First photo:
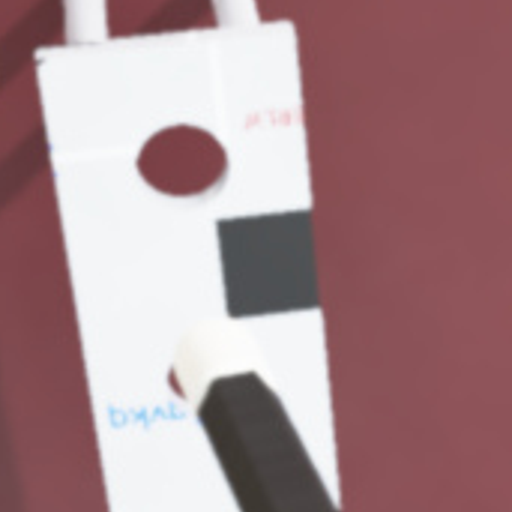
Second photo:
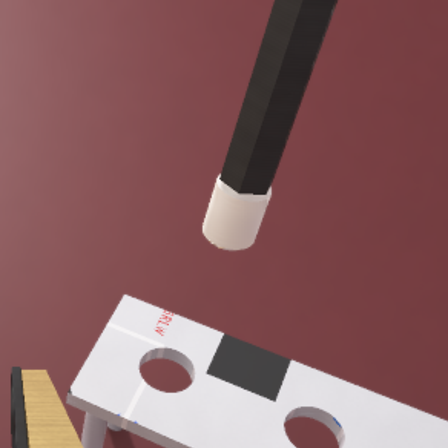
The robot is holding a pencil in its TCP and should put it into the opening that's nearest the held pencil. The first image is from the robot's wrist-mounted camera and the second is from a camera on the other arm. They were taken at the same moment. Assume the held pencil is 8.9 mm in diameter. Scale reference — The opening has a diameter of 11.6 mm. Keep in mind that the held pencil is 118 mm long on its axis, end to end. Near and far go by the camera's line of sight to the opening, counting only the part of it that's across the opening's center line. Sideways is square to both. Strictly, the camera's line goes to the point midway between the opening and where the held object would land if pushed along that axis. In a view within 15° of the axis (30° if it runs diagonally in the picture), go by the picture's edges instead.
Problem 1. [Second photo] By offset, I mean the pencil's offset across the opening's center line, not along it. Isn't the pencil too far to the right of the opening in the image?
Yes

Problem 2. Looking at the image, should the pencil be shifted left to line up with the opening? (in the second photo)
Yes

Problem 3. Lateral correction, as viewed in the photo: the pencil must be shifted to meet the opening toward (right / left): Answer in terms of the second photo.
Left

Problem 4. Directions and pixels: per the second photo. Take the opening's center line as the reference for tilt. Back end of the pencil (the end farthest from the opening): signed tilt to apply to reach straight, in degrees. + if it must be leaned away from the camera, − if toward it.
-8°
